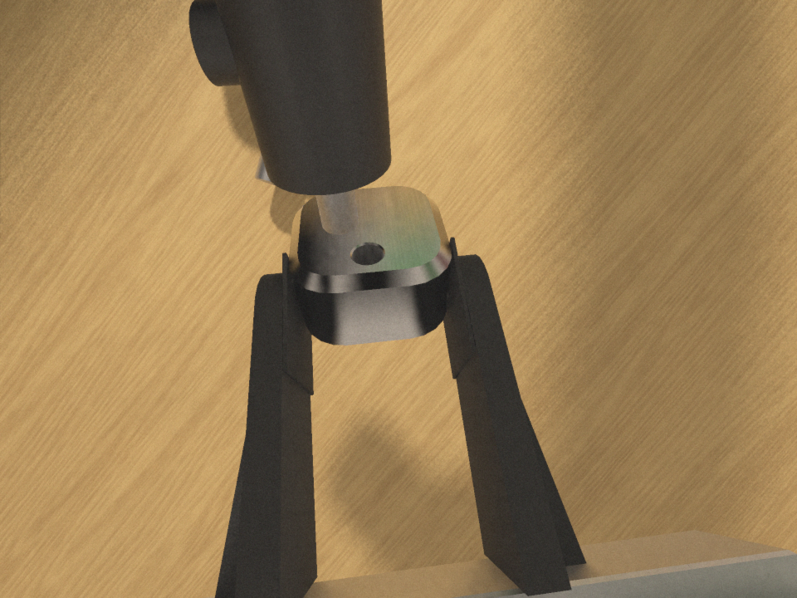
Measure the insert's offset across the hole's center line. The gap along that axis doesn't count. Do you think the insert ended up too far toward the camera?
Yes

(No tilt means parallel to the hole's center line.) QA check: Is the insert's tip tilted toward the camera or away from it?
The tip is tilted 2° toward the camera.

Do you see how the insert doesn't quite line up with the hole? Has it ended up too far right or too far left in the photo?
It's ended up too far left.

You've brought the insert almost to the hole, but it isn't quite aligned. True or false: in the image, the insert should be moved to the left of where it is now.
False
